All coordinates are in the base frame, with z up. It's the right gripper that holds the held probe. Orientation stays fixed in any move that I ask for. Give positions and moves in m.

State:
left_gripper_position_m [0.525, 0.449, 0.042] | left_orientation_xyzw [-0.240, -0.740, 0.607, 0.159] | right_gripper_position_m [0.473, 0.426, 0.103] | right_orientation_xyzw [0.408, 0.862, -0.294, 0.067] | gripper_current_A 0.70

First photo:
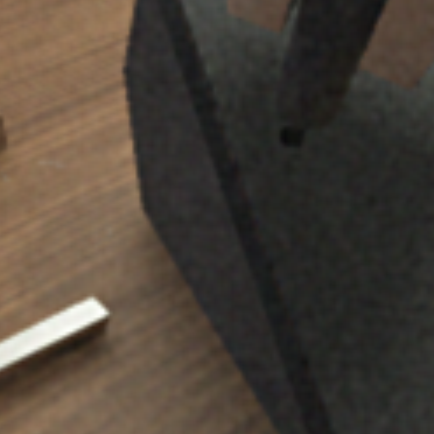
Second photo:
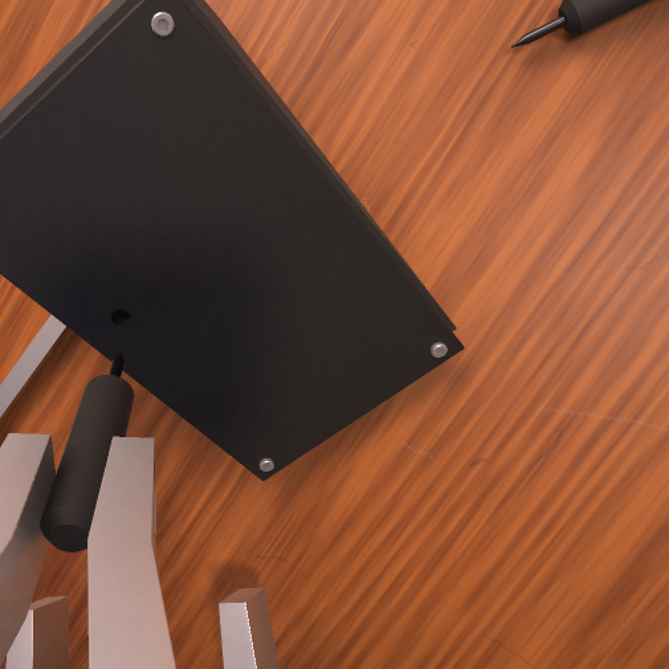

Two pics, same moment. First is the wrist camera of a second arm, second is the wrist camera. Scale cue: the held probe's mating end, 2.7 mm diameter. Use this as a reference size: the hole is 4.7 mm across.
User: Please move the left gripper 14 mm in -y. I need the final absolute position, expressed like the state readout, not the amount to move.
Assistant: [0.525, 0.435, 0.042]
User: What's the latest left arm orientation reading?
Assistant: [-0.240, -0.740, 0.607, 0.159]
